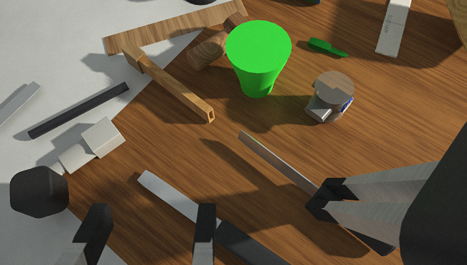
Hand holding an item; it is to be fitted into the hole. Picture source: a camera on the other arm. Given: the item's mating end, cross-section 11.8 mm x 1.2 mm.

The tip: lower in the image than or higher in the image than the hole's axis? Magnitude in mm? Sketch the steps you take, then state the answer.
Tip at (239, 133), hole at (211, 116)
Gap along the axis ≈ 28.6 mm
Pushed straight in, it lands at (212, 113)
Its miss has a component of 2.9 px up in the image
Scale that way ≈ 1.23 px/mm
Offset = 2.9 / 1.23 = 2.4 mm
=> higher, 2.4 mm

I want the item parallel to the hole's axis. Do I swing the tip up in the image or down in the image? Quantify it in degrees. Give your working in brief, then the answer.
Tip at (239, 133)
50 mm back along its center line: (290, 173)
If it were straight, that would be at (290, 173)
The difference has a component of 0.5 px up in the image
At about 1.35 px/mm, that's 0.5 / 1.35 = 0.4 mm
Its tail end leans asin(0.4 / 50) = 0° that way
=> 0°

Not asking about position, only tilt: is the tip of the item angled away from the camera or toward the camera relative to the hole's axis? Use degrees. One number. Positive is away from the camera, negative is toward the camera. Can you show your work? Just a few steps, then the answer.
If it were straight, the item would be seen about 73° from end-on
It's seen about 73° from end-on
Its tail end leans 73 - 73 = 0°
=> 0
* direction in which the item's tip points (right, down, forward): [-0.76, -0.58, 0.31]
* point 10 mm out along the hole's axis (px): (220, 123)
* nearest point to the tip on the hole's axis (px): (237, 136)
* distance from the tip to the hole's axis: 2.9 mm
